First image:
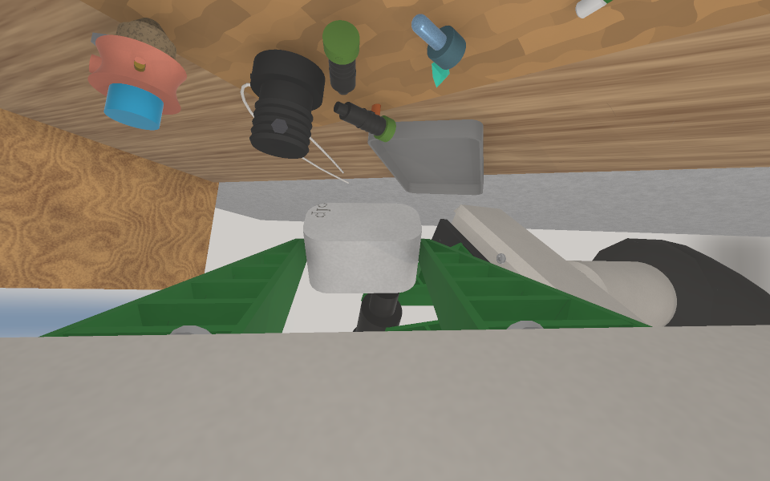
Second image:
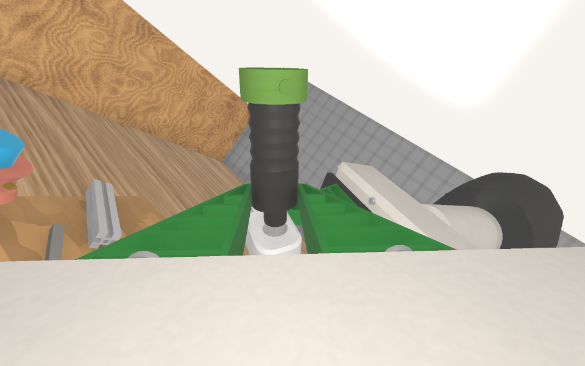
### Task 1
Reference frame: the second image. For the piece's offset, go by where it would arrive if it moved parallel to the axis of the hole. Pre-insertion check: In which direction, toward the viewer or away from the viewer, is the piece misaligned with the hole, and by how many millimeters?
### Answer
Toward the viewer, 5.0 mm
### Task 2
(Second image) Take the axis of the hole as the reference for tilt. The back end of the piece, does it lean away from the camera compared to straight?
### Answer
Yes
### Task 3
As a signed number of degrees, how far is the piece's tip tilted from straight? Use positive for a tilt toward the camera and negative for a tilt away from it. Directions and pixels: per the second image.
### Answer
+9°
